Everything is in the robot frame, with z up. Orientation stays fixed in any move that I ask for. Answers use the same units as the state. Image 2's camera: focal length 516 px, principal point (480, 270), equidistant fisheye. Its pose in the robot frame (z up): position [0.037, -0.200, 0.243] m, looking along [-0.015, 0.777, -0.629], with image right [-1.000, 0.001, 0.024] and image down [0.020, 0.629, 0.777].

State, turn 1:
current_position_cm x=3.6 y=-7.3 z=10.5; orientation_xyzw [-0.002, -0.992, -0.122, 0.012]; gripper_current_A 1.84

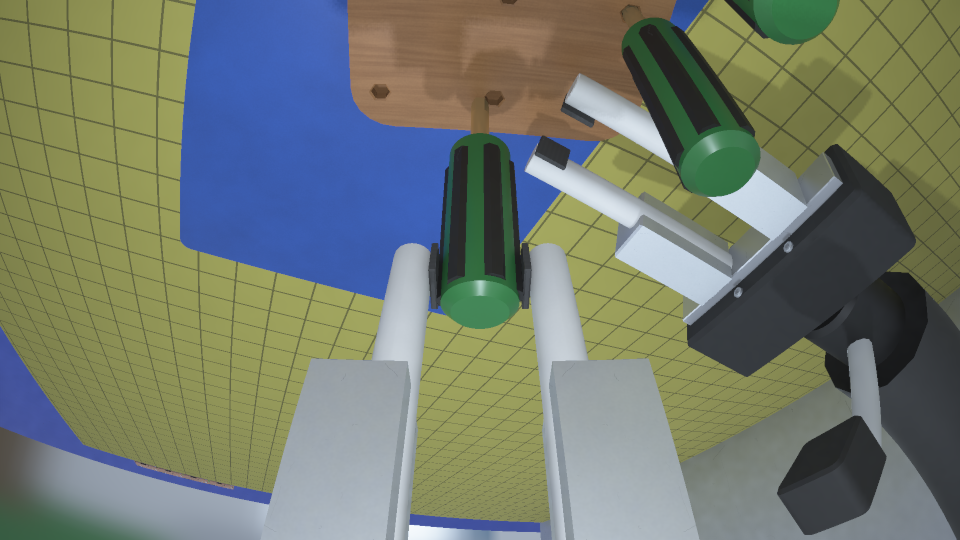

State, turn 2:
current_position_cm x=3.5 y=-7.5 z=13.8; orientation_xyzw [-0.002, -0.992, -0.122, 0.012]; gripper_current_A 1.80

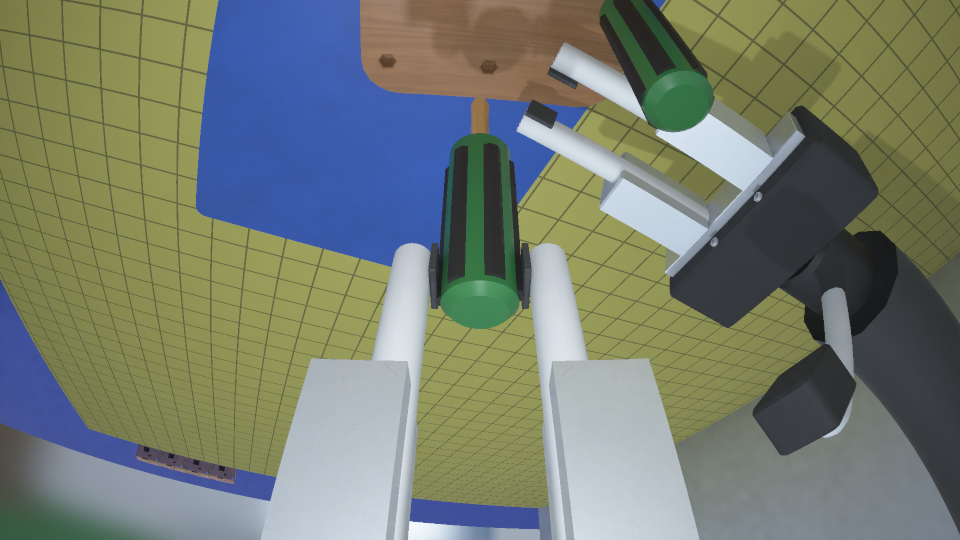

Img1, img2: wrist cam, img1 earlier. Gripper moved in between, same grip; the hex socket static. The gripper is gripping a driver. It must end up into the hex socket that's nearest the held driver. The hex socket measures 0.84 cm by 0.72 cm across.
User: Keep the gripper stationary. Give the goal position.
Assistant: x=3.5 y=-7.5 z=13.8
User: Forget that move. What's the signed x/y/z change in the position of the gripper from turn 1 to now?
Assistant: x=-0.1 y=-0.2 z=3.3
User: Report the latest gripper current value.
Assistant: 1.80 A
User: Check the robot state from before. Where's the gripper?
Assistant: x=3.5 y=-7.5 z=13.8
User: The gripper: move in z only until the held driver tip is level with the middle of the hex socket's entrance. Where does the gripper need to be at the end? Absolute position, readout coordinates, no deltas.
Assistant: x=3.5 y=-7.5 z=10.4
